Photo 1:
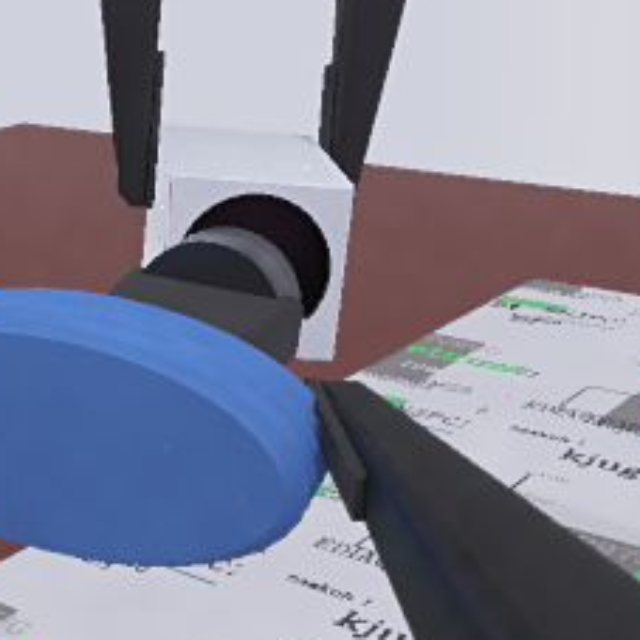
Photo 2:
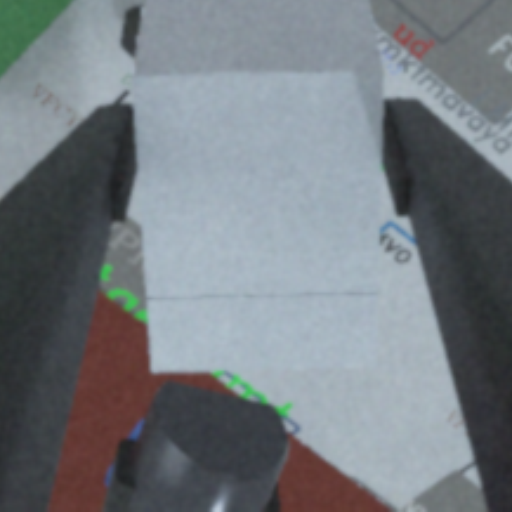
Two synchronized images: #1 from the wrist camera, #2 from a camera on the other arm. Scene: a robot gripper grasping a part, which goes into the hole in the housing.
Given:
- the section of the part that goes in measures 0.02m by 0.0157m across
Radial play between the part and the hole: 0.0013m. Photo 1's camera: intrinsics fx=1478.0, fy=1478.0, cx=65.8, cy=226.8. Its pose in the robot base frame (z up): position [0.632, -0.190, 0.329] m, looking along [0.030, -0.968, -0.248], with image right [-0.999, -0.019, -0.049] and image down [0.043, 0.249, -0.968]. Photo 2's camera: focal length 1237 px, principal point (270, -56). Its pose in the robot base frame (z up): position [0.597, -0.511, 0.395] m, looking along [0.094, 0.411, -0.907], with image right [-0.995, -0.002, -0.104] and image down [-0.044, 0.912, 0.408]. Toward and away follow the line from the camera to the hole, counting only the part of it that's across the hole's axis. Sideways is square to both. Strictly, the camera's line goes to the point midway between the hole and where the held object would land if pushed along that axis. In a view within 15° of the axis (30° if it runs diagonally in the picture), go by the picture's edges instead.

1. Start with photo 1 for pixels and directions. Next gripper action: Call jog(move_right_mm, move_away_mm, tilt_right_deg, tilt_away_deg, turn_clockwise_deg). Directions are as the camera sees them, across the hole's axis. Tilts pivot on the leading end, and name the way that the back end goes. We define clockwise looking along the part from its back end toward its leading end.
jog(4.8, 3.5, 16, 12, -2)
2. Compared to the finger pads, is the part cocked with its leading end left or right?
Right
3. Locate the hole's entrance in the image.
(253, 269)
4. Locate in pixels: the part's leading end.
(228, 298)
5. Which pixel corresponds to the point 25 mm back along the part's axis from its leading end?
(179, 339)
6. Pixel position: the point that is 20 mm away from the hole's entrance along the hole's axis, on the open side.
(270, 309)
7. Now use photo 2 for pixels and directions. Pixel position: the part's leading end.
(222, 420)
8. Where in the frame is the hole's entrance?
(262, 297)
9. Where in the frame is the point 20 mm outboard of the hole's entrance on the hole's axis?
(264, 413)
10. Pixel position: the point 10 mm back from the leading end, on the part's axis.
(199, 475)
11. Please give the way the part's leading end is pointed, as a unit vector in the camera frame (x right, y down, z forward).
[0.33, -0.89, -0.32]
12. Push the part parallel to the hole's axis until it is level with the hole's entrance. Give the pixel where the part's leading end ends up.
(217, 303)
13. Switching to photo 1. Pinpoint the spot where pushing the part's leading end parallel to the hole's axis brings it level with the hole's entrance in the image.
(214, 259)
